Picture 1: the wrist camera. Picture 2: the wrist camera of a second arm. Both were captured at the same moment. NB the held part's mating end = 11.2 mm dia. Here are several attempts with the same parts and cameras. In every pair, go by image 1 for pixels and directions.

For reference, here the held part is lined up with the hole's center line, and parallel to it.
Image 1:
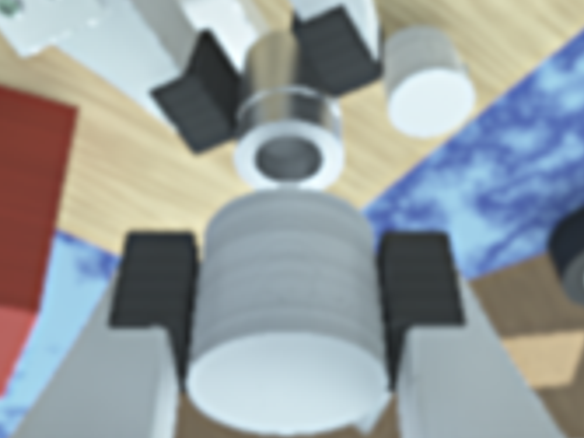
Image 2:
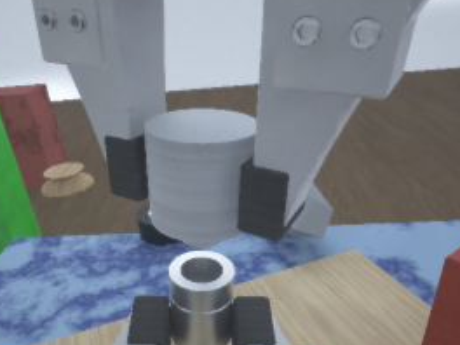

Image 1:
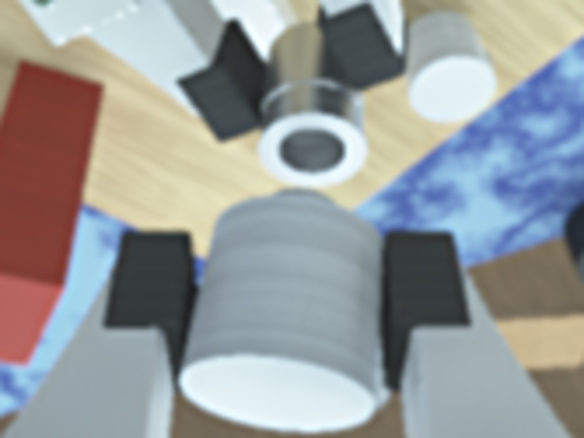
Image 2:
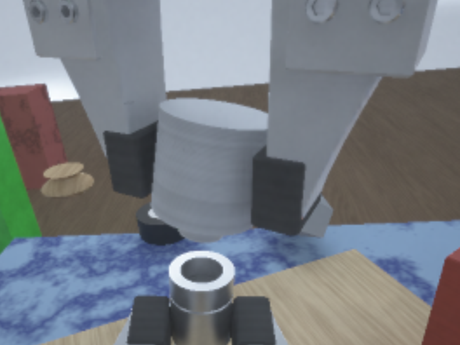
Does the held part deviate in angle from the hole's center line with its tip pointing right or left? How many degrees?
Right, 5°
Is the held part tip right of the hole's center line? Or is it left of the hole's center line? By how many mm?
Left, 1.2 mm
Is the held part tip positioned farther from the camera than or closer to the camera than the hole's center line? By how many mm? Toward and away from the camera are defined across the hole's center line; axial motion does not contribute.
Closer, 2.8 mm
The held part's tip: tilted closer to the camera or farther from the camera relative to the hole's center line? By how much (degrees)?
Closer, 6°

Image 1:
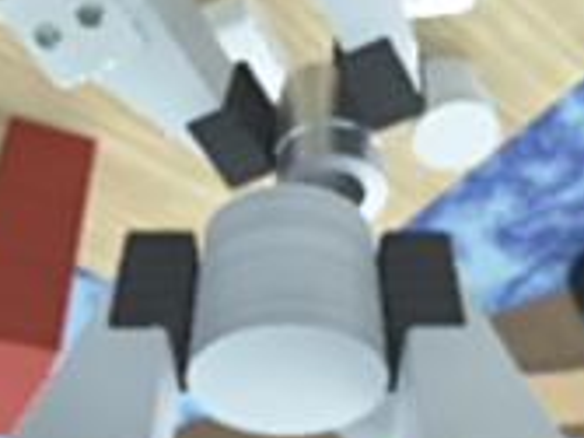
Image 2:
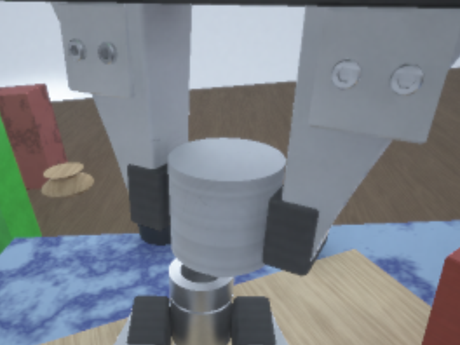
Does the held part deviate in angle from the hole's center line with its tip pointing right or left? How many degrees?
0°
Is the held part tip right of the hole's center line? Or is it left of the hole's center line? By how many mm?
Left, 6.4 mm
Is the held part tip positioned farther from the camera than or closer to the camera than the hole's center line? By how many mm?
Closer, 1.4 mm
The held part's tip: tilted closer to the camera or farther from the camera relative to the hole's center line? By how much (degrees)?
0°

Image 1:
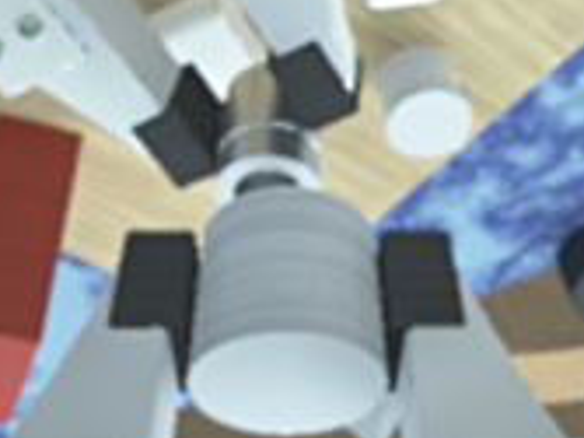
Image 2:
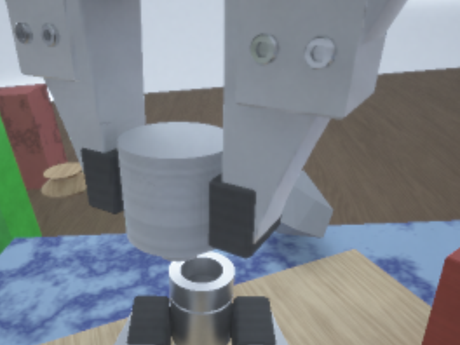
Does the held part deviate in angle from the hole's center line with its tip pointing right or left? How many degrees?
0°
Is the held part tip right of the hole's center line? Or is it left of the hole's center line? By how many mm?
Right, 3.2 mm
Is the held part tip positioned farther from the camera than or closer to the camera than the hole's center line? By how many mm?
Closer, 5.2 mm
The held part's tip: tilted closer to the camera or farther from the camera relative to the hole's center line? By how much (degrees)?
Closer, 1°

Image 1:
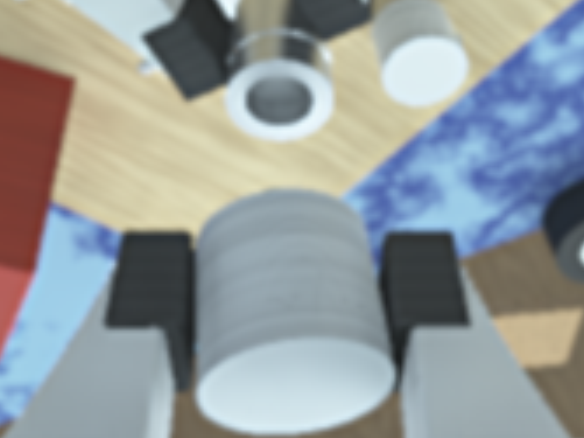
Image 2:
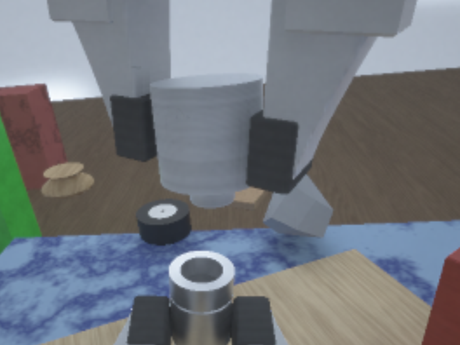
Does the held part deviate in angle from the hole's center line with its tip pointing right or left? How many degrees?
Left, 6°
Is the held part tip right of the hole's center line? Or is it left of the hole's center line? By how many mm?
Right, 0.1 mm
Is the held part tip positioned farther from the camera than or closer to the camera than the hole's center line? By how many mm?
Farther, 5.4 mm
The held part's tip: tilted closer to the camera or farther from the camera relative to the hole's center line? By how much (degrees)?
Closer, 2°

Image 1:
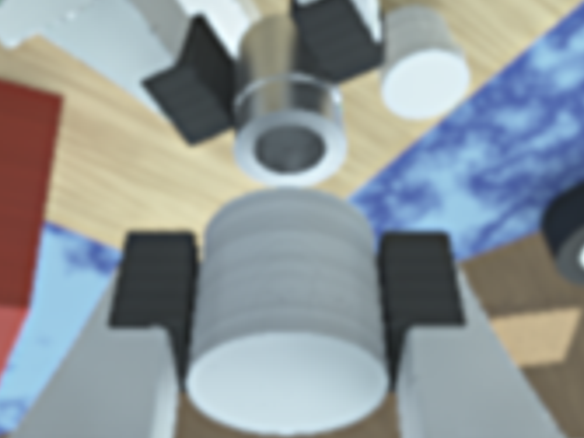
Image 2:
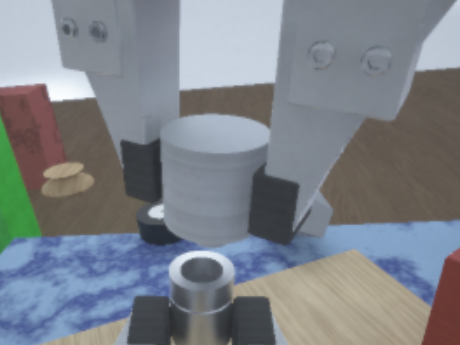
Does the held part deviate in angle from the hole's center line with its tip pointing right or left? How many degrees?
Right, 2°
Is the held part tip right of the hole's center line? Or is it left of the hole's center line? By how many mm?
Left, 0.5 mm
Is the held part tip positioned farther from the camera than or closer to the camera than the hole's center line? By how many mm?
Farther, 4.7 mm
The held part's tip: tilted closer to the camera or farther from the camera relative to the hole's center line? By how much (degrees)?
Farther, 1°
